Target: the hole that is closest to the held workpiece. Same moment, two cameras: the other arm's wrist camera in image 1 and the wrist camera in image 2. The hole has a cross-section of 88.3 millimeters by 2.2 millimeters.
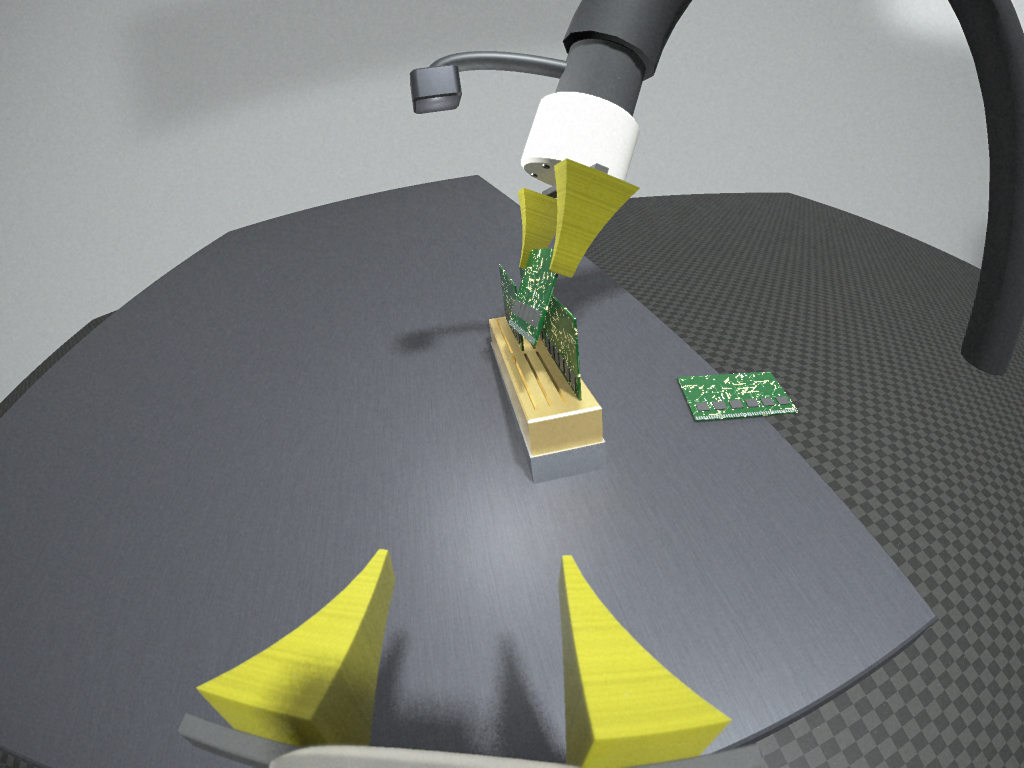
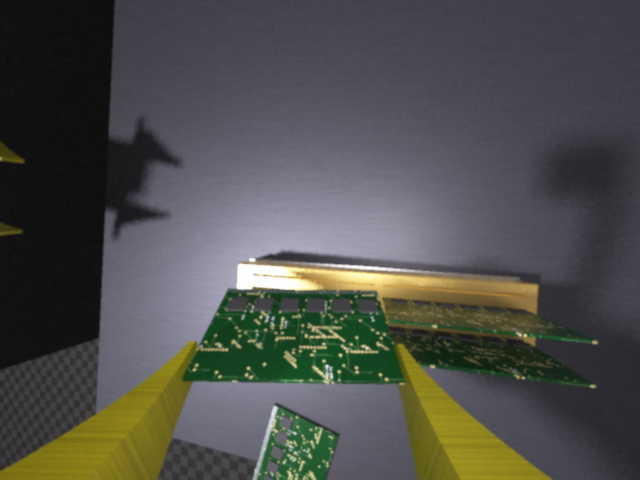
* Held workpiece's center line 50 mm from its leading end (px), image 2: (295, 361)
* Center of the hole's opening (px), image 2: (311, 279)
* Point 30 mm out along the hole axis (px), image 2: (301, 285)
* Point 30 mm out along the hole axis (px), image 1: (518, 339)
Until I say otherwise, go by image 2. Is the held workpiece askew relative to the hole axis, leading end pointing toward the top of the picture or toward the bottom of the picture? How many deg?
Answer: Up, 26°
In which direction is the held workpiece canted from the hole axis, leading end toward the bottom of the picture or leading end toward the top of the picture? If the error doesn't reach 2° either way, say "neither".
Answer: Up
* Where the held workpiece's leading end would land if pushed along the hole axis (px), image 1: (525, 377)
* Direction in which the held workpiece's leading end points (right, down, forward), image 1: [-0.29, 0.93, 0.21]
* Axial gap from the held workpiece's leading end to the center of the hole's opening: 33.1 mm
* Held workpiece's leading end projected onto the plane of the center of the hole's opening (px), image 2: (313, 282)
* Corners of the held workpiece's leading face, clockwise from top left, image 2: (232, 288), (373, 290), (373, 292), (232, 290)
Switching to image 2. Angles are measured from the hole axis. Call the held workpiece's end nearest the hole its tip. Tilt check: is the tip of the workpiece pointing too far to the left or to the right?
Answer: left
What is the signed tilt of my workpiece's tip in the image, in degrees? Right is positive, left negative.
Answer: -8°
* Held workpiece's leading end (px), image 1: (520, 333)
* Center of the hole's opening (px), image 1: (523, 379)
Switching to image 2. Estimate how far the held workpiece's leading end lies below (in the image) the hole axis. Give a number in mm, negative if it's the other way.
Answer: 2.2
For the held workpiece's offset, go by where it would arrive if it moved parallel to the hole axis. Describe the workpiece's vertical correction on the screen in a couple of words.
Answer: Move it up
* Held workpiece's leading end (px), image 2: (302, 290)
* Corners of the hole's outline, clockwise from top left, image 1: (511, 356), (514, 356), (537, 407), (533, 408)
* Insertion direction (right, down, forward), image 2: [0.17, 0.02, 0.99]
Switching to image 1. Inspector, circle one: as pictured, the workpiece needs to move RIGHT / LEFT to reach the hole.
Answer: Left
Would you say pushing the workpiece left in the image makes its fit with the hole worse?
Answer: No
